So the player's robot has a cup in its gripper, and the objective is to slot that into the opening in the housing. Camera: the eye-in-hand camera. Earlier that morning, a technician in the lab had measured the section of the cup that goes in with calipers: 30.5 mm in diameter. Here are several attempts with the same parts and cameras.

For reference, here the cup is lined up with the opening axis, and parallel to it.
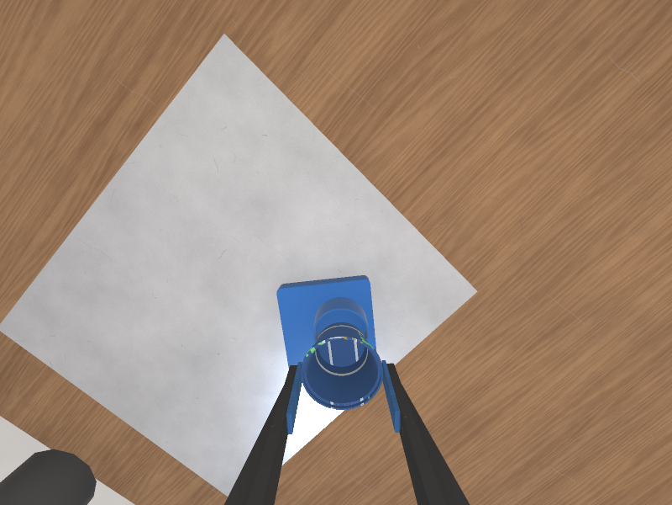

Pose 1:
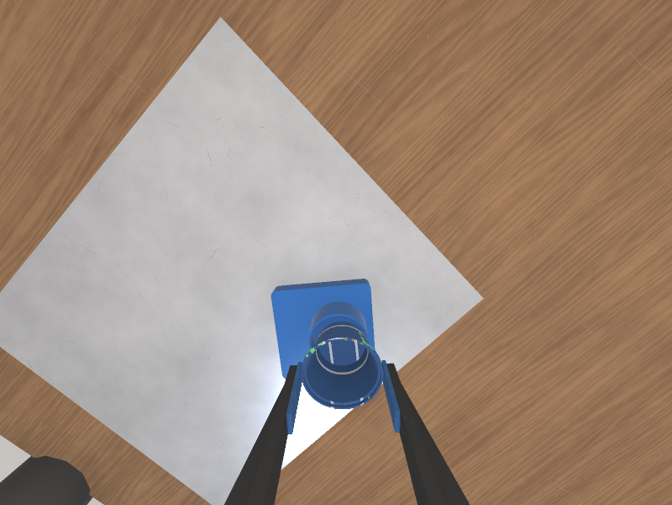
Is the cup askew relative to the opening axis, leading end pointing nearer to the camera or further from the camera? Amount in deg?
2° nearer
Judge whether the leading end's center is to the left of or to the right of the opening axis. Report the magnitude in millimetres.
2.1 mm right
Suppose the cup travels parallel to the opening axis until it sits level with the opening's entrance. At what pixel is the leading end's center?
[341, 343]

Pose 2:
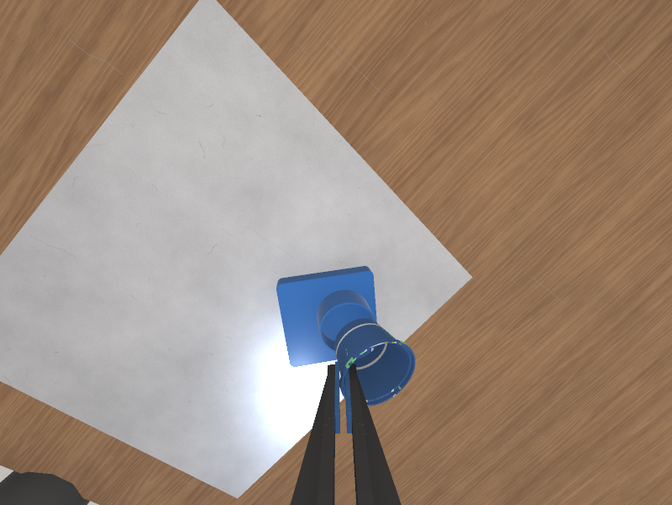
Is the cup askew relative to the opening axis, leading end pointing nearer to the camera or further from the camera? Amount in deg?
10° nearer
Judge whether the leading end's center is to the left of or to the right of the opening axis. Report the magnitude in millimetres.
3.9 mm right
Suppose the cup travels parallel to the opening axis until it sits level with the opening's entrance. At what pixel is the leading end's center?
[354, 328]

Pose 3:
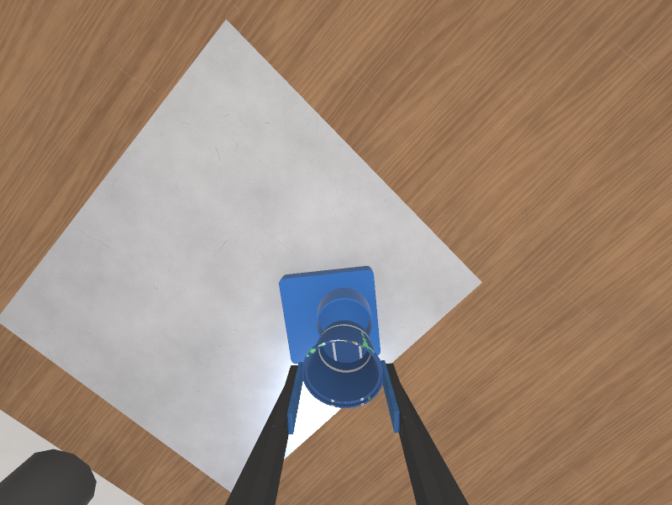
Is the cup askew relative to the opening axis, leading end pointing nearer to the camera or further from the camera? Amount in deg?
5° nearer
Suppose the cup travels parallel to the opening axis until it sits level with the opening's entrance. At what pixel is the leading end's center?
[344, 332]

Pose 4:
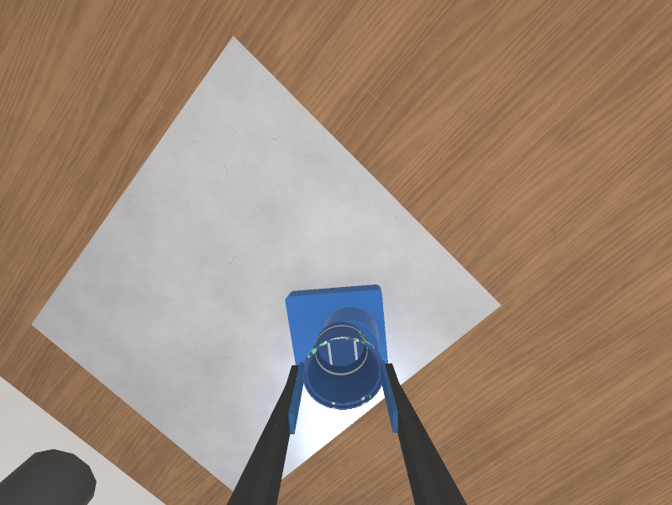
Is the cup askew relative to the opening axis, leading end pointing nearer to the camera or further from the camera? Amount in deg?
1° further
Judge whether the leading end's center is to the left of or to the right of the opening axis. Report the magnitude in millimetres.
5.5 mm left
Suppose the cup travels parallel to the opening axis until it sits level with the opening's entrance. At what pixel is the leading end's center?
[341, 341]

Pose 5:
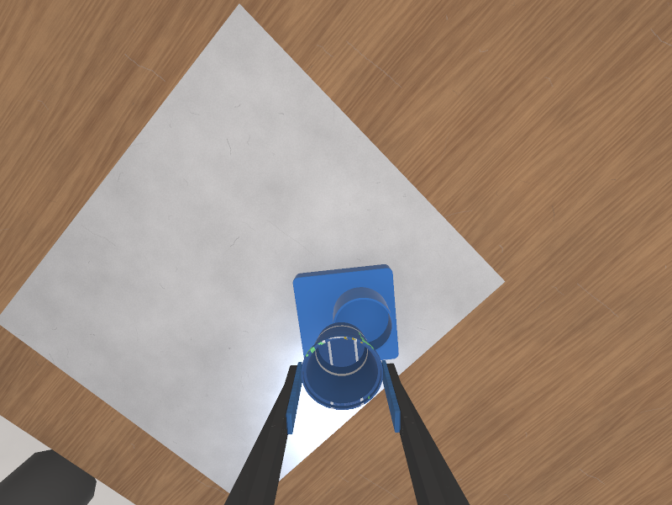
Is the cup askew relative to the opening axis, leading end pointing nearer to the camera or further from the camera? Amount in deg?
0°
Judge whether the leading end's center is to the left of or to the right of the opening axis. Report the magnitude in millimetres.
14.7 mm left
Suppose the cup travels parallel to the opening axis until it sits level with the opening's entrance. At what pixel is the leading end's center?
[341, 343]

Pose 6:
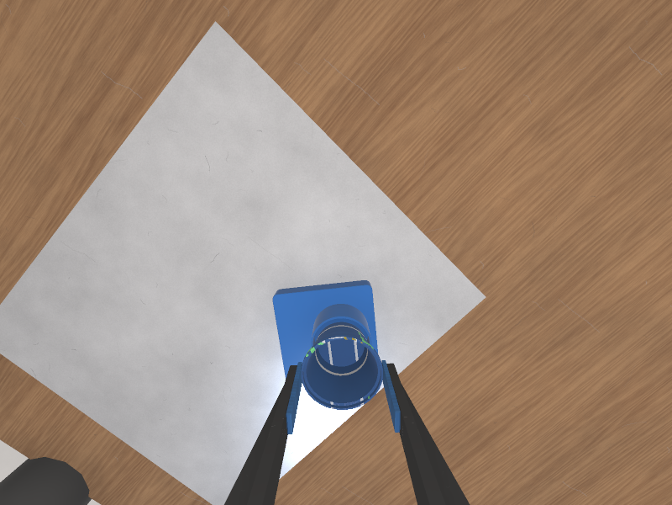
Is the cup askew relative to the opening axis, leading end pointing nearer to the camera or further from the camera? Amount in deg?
0°
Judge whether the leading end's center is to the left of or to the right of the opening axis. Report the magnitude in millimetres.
0.0 mm
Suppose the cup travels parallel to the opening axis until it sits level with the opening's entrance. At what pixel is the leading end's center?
[341, 344]

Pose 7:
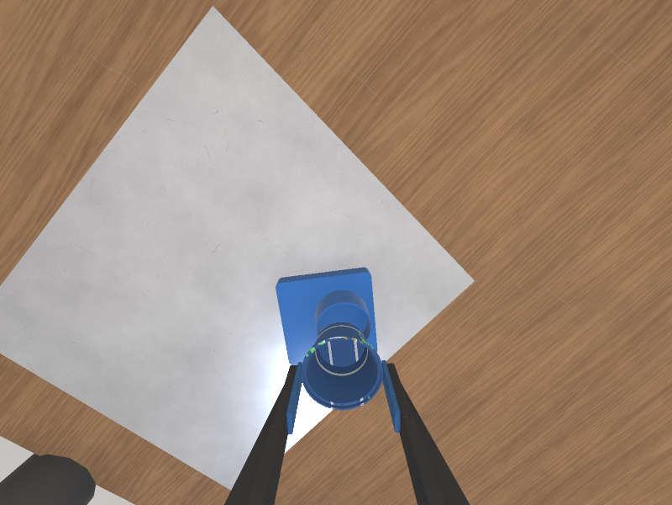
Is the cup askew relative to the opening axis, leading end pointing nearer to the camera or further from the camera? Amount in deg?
4° further
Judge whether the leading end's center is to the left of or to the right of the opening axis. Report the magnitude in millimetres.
3.3 mm left
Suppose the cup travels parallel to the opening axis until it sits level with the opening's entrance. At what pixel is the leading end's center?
[339, 334]
